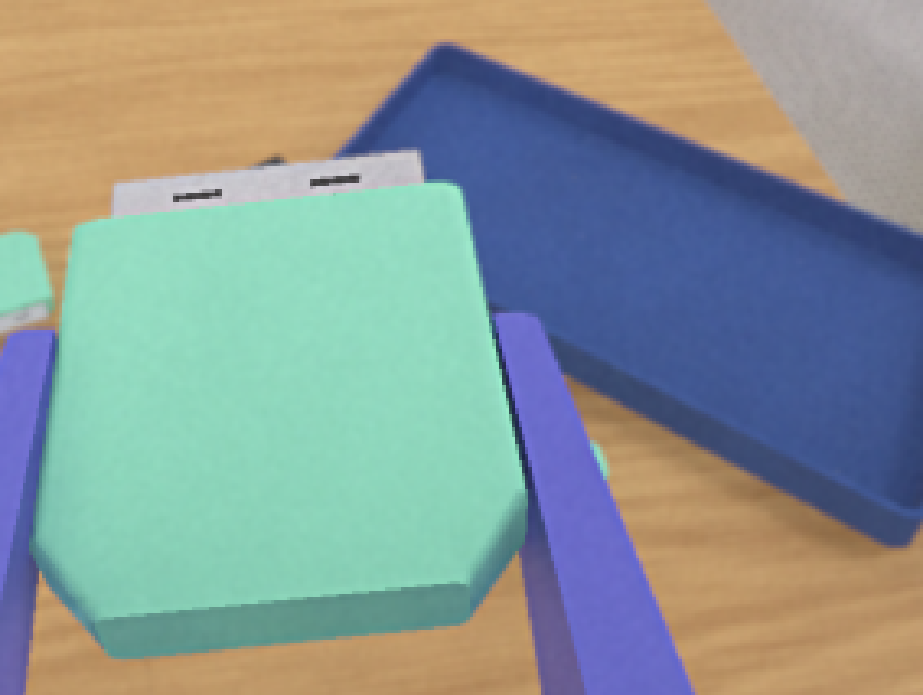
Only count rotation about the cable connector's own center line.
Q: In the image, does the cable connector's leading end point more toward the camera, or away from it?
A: away
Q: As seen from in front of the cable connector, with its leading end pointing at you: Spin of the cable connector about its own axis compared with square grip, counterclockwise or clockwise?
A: clockwise
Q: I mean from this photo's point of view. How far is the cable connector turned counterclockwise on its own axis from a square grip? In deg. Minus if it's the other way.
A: 6
